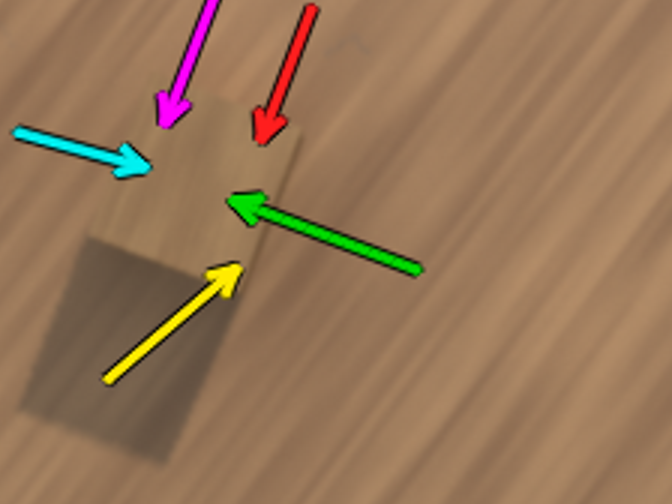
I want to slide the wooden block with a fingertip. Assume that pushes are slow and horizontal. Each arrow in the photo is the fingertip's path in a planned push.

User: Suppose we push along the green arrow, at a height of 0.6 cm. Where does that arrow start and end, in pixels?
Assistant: From [416, 270] to [234, 200]

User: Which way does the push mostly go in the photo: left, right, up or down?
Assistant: left

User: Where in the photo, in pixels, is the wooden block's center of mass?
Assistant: [198, 185]

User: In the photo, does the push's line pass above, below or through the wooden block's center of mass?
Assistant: Through it

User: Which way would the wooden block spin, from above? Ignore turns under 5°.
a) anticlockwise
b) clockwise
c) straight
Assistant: c
